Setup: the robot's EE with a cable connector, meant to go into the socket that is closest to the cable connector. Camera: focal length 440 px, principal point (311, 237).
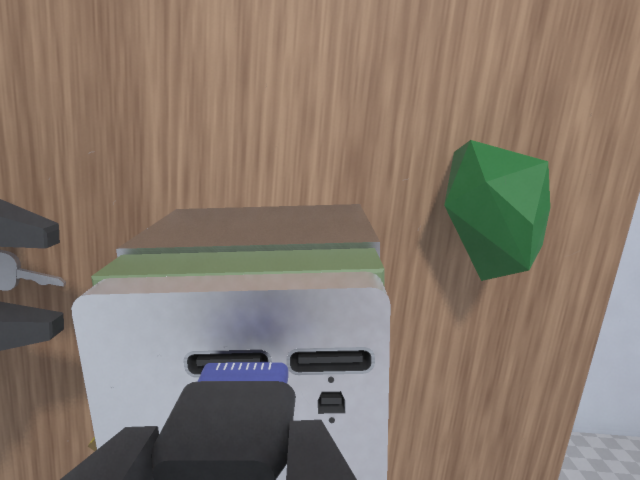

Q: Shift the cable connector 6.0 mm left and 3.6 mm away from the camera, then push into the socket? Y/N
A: Yes. It's already straight, so go ahead.
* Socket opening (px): (227, 363)
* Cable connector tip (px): (246, 372)
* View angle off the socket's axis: 33 deg
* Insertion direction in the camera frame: [0.01, -0.26, 0.97]
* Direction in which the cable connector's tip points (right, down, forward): [0.03, -0.26, 0.96]
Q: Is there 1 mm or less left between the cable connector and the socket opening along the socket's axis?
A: No
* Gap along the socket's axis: 7.4 mm
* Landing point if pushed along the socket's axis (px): (249, 358)
